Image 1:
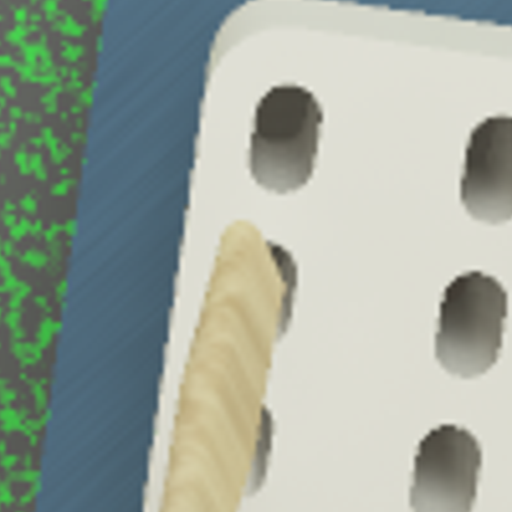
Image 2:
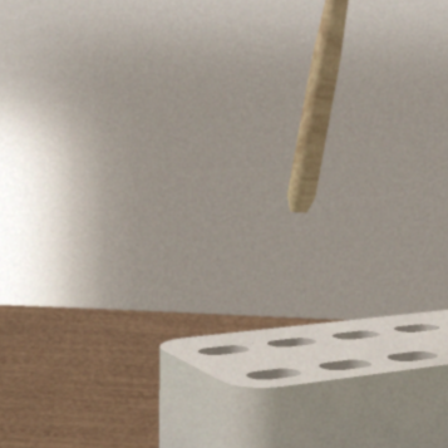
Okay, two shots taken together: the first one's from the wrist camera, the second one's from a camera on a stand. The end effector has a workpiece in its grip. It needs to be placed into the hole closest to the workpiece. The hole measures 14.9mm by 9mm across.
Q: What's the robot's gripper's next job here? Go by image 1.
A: Tilt the workpiece's back end 5 degrees right and 8 degrees toward the top of the picture, pivoting on its leading end. Roll it 32 degrees clockwise, as seen from its back end. Shift the workpiece 4 mm right and 4 mm toward the top of the picture. Then guide it straight in.
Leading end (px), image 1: [255, 249]
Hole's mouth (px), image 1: [285, 139]
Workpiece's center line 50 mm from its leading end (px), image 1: [204, 477]
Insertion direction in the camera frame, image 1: [-0.01, -0.12, 0.99]
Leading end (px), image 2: [298, 211]
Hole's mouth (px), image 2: [273, 374]
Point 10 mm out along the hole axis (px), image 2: [274, 335]
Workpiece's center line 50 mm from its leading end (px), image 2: [334, 15]
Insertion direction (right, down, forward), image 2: [-0.02, 0.99, 0.11]
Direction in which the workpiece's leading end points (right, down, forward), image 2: [-0.18, 0.98, 0.10]
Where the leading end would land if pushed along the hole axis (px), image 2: [295, 375]
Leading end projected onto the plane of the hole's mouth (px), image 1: [254, 167]
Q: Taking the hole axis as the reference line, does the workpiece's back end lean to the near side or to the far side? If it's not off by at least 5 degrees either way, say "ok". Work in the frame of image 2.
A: ok
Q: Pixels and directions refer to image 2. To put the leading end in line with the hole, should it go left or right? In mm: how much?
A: Left, 6 mm
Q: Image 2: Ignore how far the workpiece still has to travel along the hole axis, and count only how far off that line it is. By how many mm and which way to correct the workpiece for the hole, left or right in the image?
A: 6 mm left
